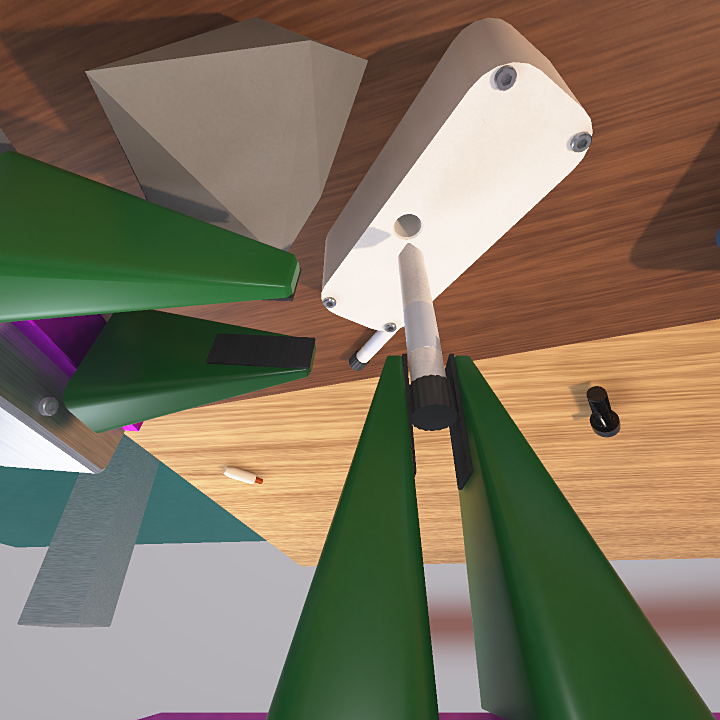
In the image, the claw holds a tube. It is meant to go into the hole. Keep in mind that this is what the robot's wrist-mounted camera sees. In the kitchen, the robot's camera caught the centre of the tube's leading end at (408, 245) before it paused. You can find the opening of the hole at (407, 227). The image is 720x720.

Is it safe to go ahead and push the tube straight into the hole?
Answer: No. Swing the tube's tail end 6° away from the camera, pivoting on its tip. Move the tube 1 mm towards the camera. Then slide it straight in.
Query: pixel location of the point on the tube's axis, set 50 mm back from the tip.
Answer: (425, 362)
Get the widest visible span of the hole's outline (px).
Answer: 28 px
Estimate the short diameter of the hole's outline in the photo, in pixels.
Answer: 23 px
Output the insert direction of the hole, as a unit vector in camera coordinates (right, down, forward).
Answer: [0.00, -0.81, 0.58]
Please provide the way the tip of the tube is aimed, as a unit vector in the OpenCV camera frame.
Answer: [0.00, -0.74, 0.67]
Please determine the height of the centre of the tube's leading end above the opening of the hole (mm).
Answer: 8 mm
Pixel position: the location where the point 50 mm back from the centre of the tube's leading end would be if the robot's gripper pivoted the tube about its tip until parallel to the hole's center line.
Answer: (423, 376)
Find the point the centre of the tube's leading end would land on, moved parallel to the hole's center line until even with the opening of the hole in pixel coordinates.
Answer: (407, 230)
